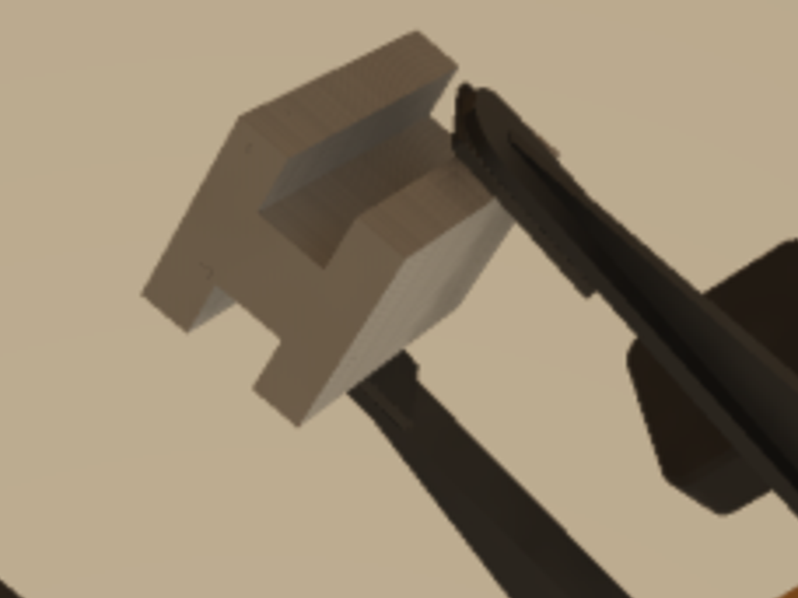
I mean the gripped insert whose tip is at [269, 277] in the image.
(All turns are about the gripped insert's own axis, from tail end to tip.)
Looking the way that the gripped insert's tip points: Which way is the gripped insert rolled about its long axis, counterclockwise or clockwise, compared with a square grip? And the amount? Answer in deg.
Clockwise, 18°
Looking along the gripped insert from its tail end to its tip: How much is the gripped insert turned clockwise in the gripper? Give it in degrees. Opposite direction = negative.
+18
